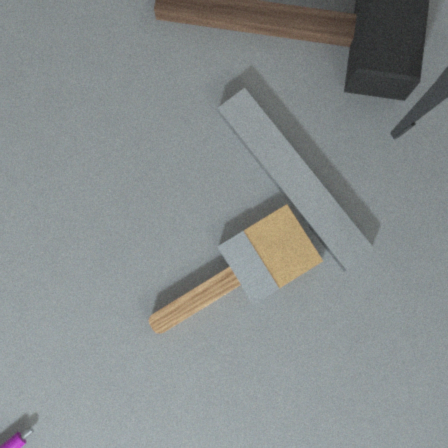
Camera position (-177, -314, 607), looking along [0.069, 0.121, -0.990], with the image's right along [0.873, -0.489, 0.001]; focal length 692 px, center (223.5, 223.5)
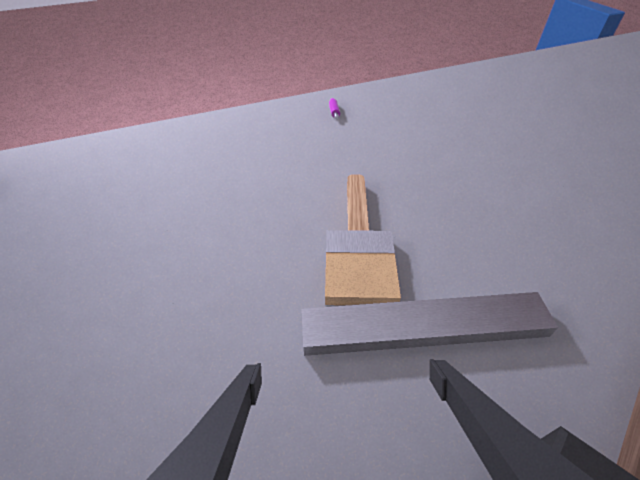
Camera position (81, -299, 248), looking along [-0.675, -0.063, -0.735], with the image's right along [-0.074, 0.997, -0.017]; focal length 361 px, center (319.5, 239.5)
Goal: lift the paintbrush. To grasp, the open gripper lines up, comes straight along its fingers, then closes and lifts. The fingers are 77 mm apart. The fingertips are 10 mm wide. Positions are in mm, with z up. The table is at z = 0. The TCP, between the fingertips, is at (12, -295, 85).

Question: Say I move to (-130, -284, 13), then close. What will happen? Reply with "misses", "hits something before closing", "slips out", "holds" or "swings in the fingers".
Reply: holds

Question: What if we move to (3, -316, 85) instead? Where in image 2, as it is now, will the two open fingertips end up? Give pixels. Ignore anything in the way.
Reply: (223, 350) and (382, 346)

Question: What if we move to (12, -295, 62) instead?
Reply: (267, 391) and (419, 387)
